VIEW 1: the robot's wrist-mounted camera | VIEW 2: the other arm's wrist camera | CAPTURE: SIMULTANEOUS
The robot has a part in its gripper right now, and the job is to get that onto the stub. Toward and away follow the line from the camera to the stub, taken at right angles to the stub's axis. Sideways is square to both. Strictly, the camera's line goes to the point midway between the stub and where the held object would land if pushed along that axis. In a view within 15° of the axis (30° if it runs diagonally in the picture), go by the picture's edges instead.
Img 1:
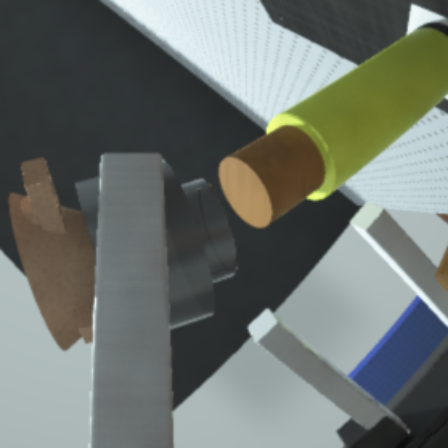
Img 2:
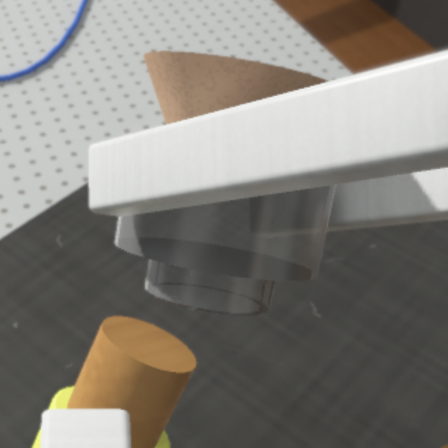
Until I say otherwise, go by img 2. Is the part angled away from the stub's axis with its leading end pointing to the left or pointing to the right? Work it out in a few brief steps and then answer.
Leading end at (206, 297)
30 mm back along its center line: (230, 161)
If it were straight, that would be at (267, 172)
The difference has a component of 37.6 px to the left
At about 4.82 px/mm, that's 37.6 / 4.82 = 7.8 mm
Its rear end leans asin(7.8 / 30) = 15° that way, so its leading end points to the right
Answer: right
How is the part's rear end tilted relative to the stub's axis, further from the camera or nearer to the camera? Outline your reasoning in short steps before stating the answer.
If it were straight, the part would be seen about 73° from end-on
It's seen about 79° from end-on
Its rear end leans 79 - 73 = 6° further from the camera, so its leading end points nearer to the camera
Answer: further
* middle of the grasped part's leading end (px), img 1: (216, 227)
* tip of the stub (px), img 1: (244, 193)
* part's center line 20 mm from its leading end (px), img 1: (144, 250)
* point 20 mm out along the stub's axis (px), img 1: (189, 226)
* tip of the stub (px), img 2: (149, 343)
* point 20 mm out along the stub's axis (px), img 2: (184, 266)
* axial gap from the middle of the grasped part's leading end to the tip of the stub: 15.7 mm
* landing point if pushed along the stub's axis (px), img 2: (177, 356)
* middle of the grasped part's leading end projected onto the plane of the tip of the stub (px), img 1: (260, 199)
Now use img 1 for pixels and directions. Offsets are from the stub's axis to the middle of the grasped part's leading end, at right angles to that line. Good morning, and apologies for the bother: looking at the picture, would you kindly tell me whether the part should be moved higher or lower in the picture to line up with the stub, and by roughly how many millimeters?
Higher, by 4.1 mm
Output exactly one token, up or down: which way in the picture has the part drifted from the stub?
down
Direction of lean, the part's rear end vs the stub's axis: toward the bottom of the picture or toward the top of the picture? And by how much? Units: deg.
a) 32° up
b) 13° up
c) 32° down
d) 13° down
b
